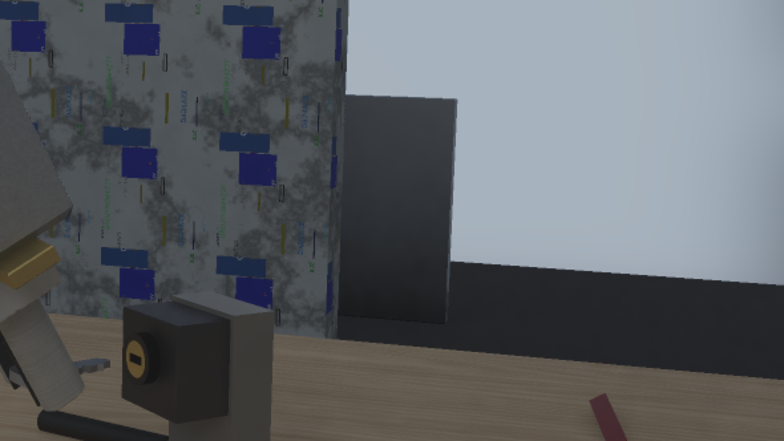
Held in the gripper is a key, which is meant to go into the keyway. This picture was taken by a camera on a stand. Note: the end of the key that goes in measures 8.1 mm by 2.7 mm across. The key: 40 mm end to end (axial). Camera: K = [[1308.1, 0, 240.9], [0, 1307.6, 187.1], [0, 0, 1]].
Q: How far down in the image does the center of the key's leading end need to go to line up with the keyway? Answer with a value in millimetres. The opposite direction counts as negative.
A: 0
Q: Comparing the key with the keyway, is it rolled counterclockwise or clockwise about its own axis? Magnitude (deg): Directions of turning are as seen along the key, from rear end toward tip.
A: Hard to tell from this view: somewhere between 17° clockwise and 12° counterclockwise. A closer look or another angle would help.
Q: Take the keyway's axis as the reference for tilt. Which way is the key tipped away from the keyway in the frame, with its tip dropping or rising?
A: rising
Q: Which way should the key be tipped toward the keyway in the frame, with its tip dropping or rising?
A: dropping
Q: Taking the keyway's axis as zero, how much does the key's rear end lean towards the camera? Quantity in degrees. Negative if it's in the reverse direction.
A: +6
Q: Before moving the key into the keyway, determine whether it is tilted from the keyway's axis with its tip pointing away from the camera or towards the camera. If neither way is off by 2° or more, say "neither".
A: Away
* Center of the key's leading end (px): (108, 363)
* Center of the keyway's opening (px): (135, 359)
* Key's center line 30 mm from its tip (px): (40, 374)
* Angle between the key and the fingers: 61°
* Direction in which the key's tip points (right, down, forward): [0.75, -0.05, 0.66]
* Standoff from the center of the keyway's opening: 12 mm
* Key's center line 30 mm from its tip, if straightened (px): (35, 372)
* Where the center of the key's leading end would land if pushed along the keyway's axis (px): (135, 359)
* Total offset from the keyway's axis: 0 mm
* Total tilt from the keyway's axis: 7°
